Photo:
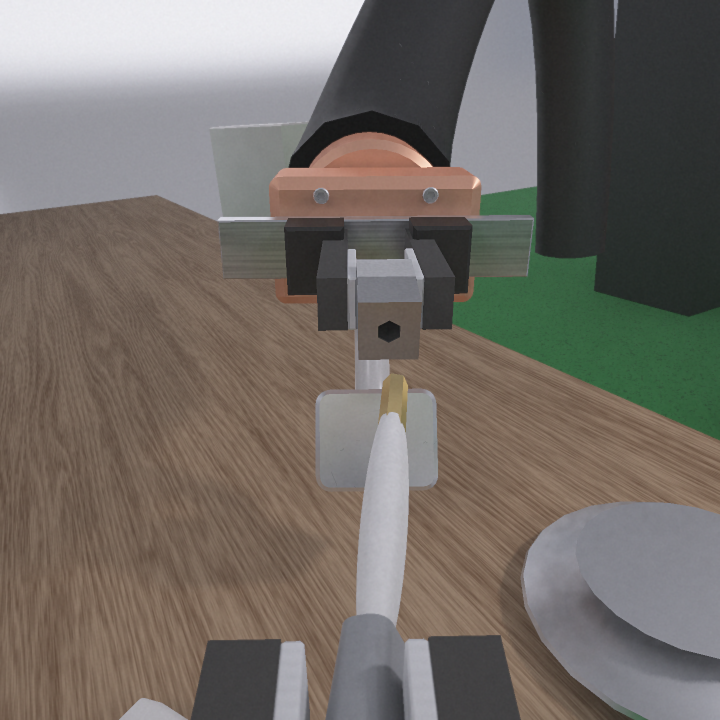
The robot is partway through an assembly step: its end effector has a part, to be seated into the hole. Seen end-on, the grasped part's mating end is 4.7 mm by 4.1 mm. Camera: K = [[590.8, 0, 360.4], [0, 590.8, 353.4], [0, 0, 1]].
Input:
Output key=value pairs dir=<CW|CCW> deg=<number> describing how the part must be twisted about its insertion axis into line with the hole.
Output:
dir=CW deg=22
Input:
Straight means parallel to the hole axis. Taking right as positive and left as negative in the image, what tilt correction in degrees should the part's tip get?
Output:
-6°
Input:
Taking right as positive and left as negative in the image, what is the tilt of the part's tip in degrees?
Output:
6°
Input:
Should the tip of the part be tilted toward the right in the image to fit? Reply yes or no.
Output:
no
